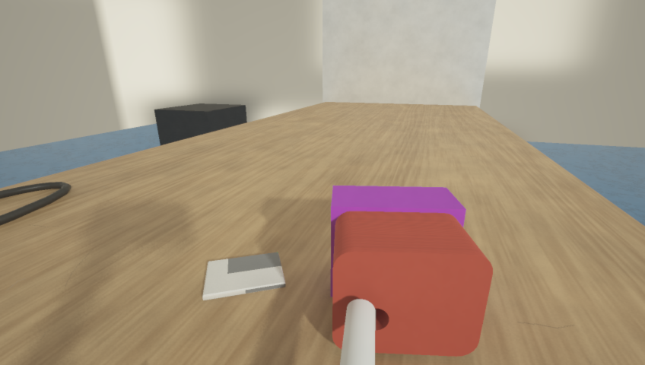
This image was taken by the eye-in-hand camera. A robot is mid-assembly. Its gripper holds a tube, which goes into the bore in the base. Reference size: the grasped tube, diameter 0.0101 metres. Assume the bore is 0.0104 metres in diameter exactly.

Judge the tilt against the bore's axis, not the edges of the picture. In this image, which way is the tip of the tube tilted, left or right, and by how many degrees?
Right, 6 degrees

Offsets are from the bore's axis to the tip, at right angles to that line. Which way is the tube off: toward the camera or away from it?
Toward the camera, 8.7 mm.

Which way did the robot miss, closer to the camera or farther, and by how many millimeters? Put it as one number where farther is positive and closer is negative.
-8.7 mm

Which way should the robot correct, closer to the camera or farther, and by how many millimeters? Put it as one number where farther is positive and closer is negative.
+8.7 mm

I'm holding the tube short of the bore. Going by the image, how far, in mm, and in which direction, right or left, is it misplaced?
4.8 mm, left
